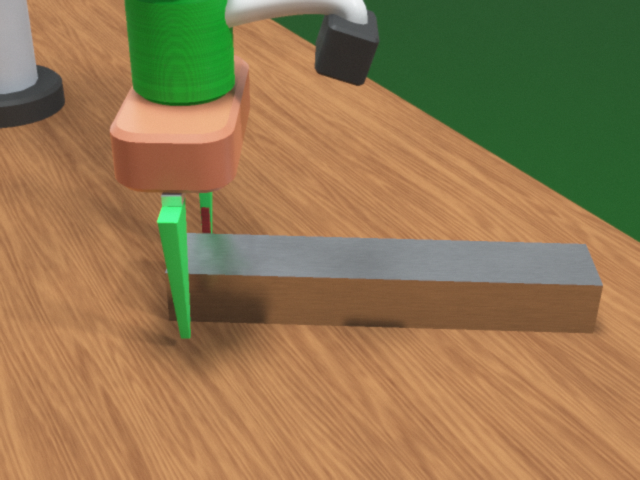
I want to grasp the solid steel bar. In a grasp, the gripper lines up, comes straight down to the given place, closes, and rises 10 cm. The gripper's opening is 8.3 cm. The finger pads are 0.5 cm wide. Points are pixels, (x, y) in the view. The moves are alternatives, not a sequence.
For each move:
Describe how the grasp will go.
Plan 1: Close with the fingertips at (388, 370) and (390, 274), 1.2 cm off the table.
A finger hits the solid steel bar on the way in.
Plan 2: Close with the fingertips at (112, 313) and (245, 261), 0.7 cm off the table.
It slips out as the fingers close.
